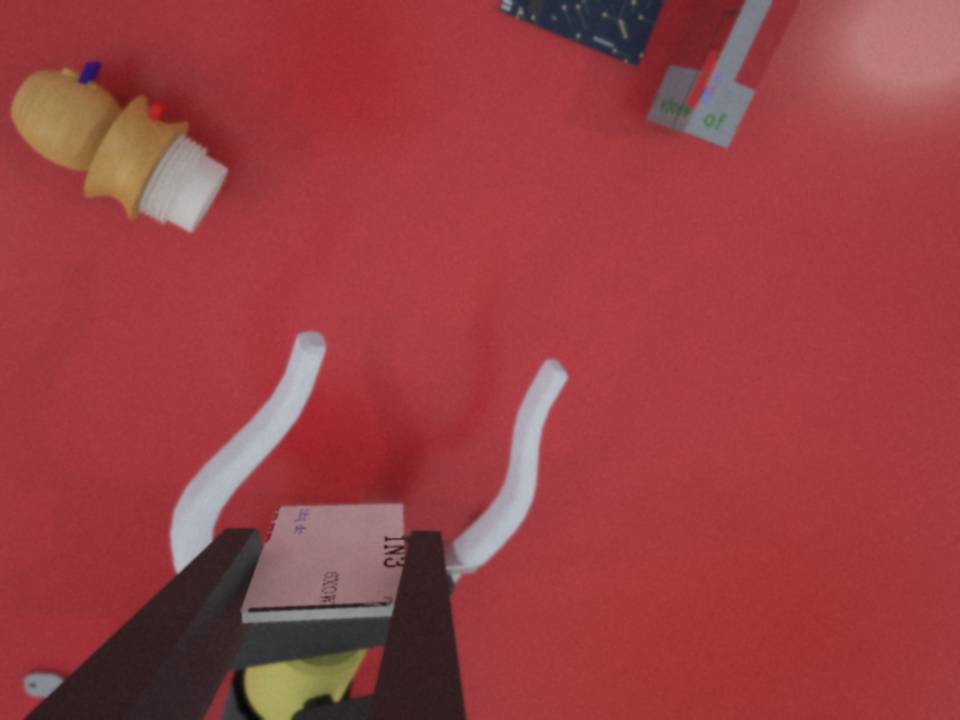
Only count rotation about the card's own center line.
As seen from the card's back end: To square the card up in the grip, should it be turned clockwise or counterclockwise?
counterclockwise
